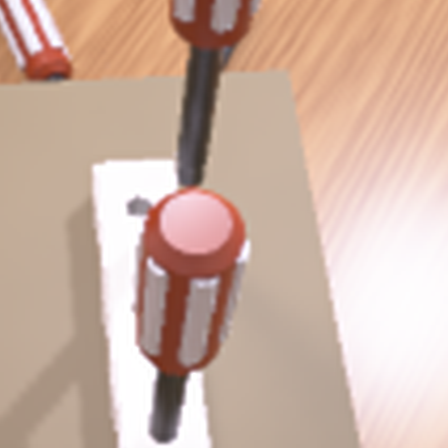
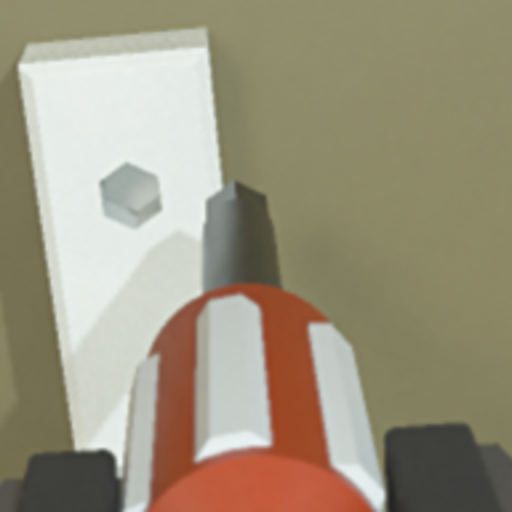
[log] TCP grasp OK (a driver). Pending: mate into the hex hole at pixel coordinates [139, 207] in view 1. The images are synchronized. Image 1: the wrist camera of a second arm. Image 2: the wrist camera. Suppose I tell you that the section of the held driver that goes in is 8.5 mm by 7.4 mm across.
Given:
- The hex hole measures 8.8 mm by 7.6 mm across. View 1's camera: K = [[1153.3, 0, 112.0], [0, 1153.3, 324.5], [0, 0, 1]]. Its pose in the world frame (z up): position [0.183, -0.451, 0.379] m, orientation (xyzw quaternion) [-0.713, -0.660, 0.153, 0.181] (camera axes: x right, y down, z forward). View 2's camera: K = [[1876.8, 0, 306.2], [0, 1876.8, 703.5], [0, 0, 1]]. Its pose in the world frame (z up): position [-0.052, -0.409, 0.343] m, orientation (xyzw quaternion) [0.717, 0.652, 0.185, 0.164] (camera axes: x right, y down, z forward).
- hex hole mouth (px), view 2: (130, 196)
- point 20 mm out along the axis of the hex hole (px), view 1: (142, 166)
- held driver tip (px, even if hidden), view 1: (189, 178)
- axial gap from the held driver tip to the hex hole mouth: 13 mm
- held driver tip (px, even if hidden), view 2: (237, 214)
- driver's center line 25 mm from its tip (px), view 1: (196, 122)
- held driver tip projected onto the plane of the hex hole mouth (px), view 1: (185, 205)
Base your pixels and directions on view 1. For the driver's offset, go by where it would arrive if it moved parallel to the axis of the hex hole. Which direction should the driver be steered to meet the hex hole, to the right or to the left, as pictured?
It should be steered to the left.
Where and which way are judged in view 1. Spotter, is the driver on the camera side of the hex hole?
No
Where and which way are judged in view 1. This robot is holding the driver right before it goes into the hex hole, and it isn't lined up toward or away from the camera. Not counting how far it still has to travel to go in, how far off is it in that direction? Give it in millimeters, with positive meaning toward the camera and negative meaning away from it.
-2 mm
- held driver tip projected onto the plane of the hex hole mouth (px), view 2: (235, 188)
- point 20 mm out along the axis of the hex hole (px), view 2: (125, 237)
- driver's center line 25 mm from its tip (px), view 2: (240, 271)
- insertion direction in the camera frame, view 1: [-0.02, 0.46, 0.89]
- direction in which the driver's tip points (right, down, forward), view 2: [-0.05, -0.48, 0.88]
